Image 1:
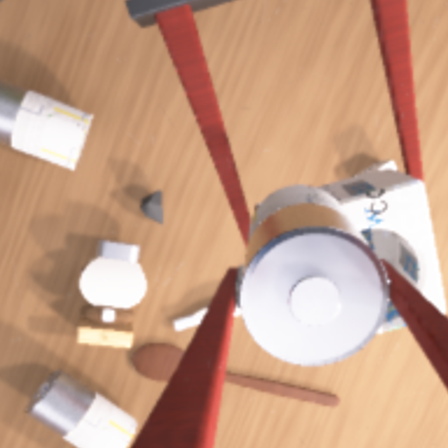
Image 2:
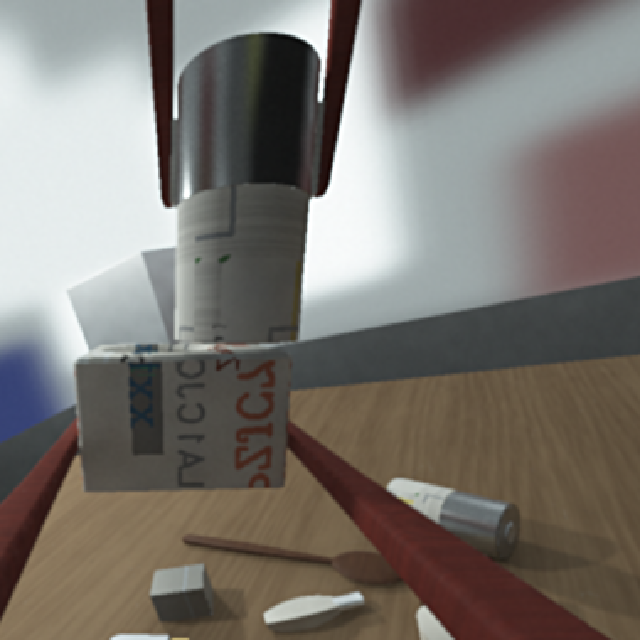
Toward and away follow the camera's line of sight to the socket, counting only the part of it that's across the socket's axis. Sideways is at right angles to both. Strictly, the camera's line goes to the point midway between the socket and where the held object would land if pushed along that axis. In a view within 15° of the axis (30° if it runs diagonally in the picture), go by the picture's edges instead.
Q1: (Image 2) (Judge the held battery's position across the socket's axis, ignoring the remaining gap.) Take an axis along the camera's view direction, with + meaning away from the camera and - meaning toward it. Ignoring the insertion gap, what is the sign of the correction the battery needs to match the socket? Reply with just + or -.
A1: +
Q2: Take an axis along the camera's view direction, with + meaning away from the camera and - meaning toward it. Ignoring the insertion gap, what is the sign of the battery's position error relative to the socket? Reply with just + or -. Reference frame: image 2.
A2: -
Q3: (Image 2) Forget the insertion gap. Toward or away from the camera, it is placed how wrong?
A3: Too much toward the camera
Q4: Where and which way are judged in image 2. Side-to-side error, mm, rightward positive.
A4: 24 mm
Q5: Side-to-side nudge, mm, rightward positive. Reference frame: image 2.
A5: -24 mm
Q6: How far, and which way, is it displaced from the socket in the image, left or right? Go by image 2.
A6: 24 mm right
